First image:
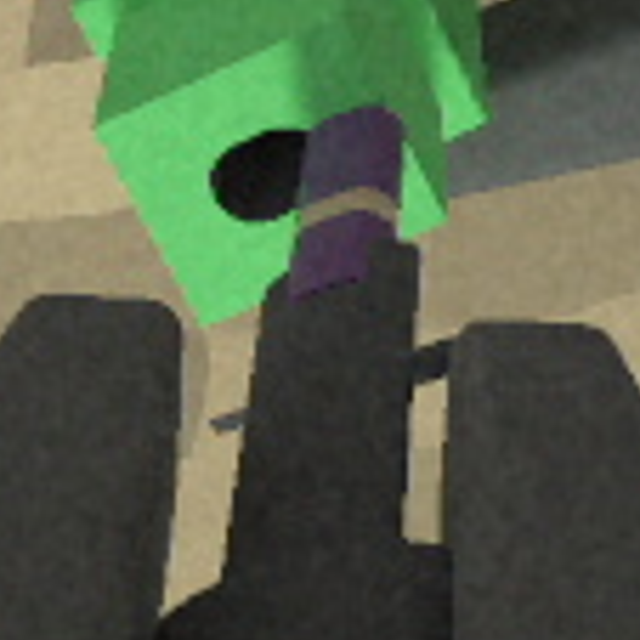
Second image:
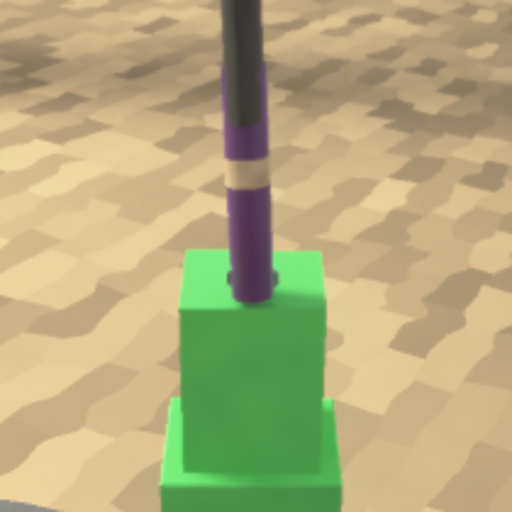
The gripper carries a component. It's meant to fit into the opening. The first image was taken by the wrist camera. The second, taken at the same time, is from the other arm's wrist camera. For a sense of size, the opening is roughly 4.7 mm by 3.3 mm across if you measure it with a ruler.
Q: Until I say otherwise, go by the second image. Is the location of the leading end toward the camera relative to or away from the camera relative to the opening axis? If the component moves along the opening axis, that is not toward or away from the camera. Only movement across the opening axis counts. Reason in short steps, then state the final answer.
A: The second image: leading end at (252, 294), opening at (253, 277)
The first image: leading end at (355, 139), opening at (270, 175)
Let g be the gap along the axis, d the offset away from the second image's camera, and s the offset to the right in the second image
s ≈ 0.0 mm
In the second image it looks -1.1 mm out along the axis: 0.94 g + 0.35 d = -1.1
In the first image it looks 3.3 mm across the axis (right is positive): -0.86 d - 0.52 s = 3.3
Solving: g = 0.3 mm, d = -3.8 mm
So: toward
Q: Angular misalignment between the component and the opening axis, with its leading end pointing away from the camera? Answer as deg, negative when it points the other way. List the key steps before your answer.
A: If it were straight, the component would be seen about 69° from end-on
It's seen about 73° from end-on
Its rear end leans 73 - 69 = 4° away from the camera, so its leading end points toward the camera
So: -4
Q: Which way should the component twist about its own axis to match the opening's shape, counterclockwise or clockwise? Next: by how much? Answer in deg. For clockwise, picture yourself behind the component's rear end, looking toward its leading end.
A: 3° counterclockwise
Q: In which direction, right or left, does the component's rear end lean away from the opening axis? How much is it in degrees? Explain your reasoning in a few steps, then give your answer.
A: Leading end at (252, 294)
10 mm back along its center line: (246, 137)
If it were straight, that would be at (254, 140)
The difference has a component of 7.6 px left
At about 16.09 px/mm, that's 7.6 / 16.09 = 0.5 mm
Its rear end leans asin(0.5 / 10) = 3° that way, so its leading end points right
So: 3° left
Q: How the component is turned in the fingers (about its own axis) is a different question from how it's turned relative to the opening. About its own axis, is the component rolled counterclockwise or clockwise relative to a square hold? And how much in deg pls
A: 26° counterclockwise
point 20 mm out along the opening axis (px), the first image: (250, 405)
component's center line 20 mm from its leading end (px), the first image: (327, 402)
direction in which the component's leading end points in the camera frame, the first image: [0.06, -0.52, 0.85]
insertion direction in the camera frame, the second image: [0.00, 0.83, 0.55]
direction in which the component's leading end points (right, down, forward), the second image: [0.05, 0.87, 0.49]
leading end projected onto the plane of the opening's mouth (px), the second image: (252, 298)
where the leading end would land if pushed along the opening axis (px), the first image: (355, 136)
